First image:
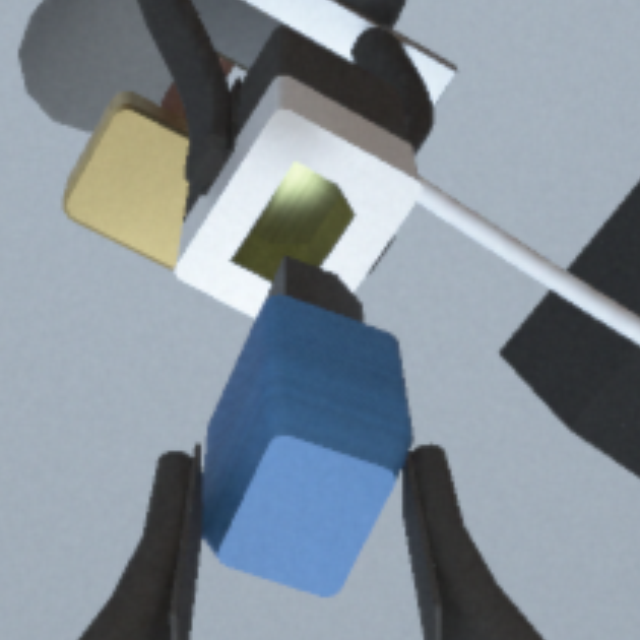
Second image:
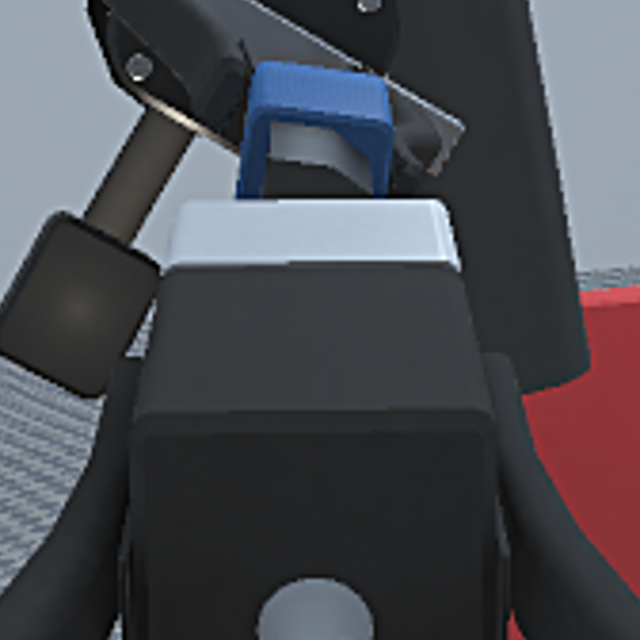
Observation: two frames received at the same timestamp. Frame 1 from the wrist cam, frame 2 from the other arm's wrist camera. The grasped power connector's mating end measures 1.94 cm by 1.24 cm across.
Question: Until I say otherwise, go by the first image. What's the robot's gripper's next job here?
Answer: Twist the grasped power connector 9° clockwise, as seen from its back end. Then slide it straight in.
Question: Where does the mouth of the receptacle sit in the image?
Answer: [297, 231]
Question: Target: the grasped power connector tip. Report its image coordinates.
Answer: [300, 328]
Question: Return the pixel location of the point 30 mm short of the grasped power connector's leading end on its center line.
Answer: [304, 463]
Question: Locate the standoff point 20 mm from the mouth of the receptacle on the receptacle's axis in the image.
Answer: [299, 293]
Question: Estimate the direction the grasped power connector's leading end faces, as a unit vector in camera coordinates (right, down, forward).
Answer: [-0.01, -0.35, 0.94]
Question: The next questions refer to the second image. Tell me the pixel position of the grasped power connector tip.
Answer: [311, 245]
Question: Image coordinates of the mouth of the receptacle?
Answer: [311, 362]
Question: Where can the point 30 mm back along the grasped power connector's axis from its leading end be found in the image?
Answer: [309, 158]
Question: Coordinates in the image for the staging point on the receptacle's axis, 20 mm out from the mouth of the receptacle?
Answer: [310, 279]
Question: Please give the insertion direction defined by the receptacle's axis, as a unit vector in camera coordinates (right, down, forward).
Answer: [0.00, 0.21, -0.98]
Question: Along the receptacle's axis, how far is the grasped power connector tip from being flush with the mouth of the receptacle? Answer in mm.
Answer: 29.4 mm
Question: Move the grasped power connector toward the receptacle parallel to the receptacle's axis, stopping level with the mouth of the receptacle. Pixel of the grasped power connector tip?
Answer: [312, 362]
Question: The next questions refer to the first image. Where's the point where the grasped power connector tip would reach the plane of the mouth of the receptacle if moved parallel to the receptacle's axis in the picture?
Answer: [297, 231]
